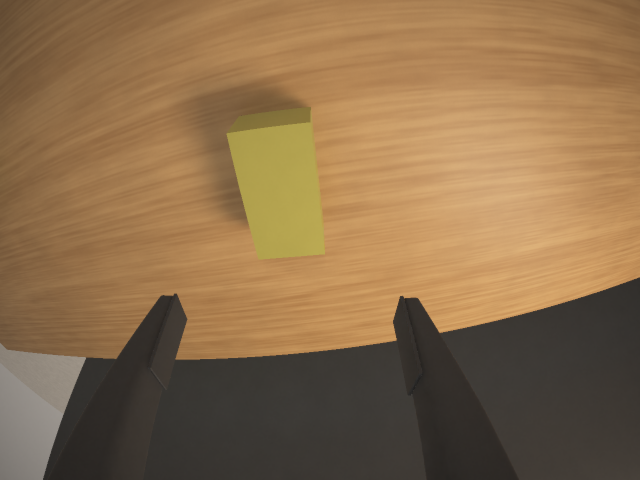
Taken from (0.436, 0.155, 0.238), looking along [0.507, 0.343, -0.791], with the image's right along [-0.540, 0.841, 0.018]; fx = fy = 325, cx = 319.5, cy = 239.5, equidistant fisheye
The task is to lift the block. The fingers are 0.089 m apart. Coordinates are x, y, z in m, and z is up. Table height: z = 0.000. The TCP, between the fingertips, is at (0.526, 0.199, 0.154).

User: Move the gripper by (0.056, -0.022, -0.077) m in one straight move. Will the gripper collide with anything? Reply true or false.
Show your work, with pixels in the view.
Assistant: Path of the gripper's tip: (286, 310) to (224, 254)
Height above the table: 0.154 m to 0.077 m
Nothing is in the way.
Answer: false

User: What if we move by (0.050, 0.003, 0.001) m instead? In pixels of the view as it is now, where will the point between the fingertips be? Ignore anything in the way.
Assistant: (244, 364)

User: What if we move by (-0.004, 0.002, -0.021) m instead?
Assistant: (298, 269)

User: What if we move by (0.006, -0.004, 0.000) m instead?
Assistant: (272, 314)

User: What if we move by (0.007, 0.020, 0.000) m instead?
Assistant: (318, 334)

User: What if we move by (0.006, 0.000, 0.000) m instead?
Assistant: (279, 318)

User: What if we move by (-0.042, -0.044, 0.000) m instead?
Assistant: (226, 178)

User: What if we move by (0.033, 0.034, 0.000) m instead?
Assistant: (314, 367)

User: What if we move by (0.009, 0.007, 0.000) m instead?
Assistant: (291, 327)
